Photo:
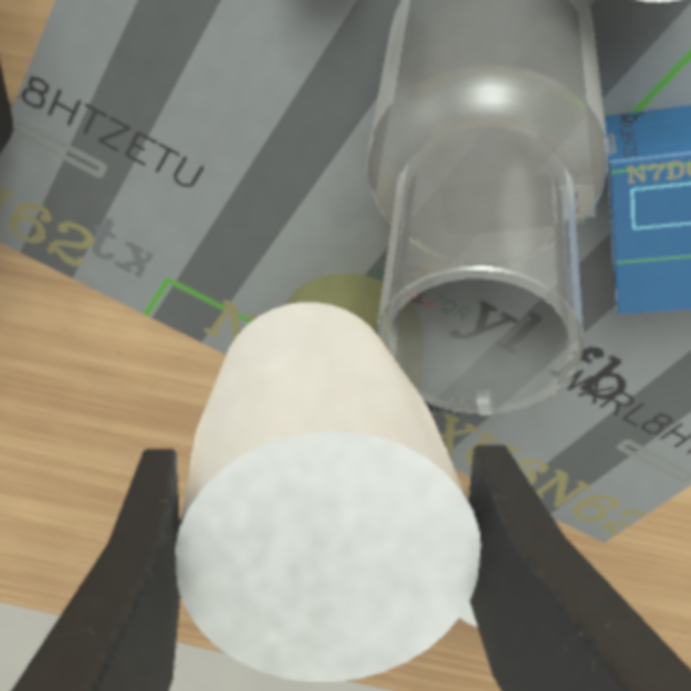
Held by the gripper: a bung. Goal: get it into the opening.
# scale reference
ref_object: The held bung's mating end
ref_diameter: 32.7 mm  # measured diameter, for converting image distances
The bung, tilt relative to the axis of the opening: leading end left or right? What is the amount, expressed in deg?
left, 11°
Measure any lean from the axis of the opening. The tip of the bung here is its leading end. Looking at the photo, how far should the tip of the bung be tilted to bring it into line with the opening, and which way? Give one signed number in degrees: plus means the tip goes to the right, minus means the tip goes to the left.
11°
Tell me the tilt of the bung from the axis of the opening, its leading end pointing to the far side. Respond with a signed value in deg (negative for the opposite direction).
19
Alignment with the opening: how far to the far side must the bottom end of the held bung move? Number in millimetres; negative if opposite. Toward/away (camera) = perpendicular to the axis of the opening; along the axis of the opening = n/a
20
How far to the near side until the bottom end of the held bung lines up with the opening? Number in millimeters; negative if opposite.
-20
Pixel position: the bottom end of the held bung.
(306, 380)
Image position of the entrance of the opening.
(477, 346)
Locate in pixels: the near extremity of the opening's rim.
(490, 279)
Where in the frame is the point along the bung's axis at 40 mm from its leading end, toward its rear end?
(324, 538)
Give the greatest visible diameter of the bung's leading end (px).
169 px
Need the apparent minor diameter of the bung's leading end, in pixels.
149 px
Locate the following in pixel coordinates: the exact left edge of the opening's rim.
(389, 336)
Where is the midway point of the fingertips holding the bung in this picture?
(323, 516)
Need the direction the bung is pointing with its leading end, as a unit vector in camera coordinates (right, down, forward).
[-0.02, -0.41, 0.91]
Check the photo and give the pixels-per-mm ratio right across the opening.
5.5
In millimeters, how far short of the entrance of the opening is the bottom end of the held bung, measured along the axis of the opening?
33 mm
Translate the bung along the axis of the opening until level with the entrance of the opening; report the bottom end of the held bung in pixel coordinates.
(334, 246)
